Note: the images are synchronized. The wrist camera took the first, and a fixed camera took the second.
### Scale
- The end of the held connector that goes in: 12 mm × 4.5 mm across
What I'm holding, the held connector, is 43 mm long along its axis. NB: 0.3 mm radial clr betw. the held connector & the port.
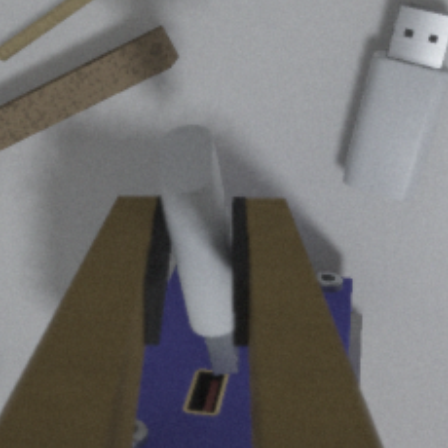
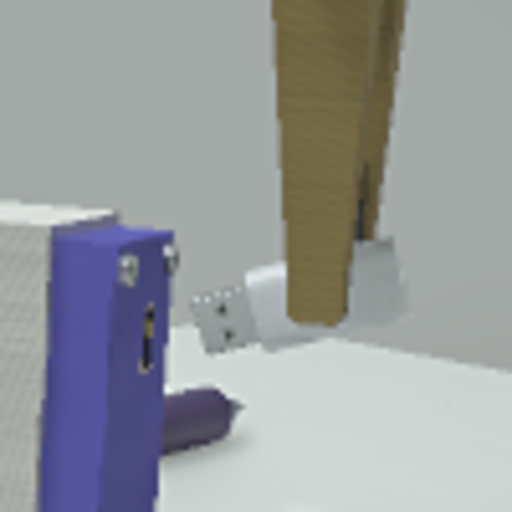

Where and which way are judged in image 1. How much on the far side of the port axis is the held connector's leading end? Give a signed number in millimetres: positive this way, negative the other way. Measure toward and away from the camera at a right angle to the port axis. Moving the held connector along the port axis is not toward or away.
-4.7
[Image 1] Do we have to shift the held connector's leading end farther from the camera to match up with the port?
Yes
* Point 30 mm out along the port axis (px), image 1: (208, 242)
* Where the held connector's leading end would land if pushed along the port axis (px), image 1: (224, 407)
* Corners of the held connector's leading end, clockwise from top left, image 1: (212, 322), (237, 319), (239, 373), (213, 376)
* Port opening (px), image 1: (206, 391)
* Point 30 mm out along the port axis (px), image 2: (287, 353)
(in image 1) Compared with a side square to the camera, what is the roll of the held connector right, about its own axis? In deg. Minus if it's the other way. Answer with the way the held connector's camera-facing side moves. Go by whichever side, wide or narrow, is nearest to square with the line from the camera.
-8
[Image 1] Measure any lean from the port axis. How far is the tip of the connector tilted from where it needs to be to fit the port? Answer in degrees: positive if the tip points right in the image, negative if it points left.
+9°
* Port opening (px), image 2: (147, 339)
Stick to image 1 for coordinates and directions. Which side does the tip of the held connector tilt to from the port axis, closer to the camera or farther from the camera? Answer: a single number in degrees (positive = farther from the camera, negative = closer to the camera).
18
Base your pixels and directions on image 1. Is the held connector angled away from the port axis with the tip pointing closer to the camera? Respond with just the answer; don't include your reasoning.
No
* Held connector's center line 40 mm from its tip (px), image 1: (188, 171)
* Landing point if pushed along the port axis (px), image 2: (143, 321)
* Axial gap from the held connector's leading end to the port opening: 12.1 mm
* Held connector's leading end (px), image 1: (225, 347)
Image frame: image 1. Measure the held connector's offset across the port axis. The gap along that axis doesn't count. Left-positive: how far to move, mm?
3.3 mm
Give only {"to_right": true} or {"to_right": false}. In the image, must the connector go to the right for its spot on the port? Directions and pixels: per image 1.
{"to_right": false}
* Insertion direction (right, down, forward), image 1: [-0.01, 0.97, 0.25]
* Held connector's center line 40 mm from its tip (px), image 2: (389, 279)
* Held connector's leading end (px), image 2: (200, 326)
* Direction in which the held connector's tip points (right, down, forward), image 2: [-0.95, 0.22, 0.21]
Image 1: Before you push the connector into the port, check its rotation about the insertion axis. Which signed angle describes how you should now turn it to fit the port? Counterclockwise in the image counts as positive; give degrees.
-9°
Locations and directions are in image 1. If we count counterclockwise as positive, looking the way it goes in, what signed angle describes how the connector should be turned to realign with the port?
-9°
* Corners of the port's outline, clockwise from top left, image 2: (146, 310), (153, 307), (149, 367), (142, 370)
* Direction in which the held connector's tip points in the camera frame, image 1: [0.15, 0.84, 0.53]
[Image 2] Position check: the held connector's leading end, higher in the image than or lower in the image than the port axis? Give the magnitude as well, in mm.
Higher, 3.6 mm
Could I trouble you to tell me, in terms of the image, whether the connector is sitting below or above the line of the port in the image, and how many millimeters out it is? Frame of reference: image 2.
Above, 3.6 mm
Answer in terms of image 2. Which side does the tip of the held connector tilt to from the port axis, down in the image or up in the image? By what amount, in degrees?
Down, 19°
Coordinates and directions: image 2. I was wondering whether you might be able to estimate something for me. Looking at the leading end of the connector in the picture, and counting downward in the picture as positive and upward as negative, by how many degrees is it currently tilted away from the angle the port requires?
+19°
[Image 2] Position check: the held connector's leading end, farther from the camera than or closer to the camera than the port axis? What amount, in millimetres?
Closer, 4.5 mm
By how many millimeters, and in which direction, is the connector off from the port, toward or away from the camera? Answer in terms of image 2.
4.5 mm toward the camera
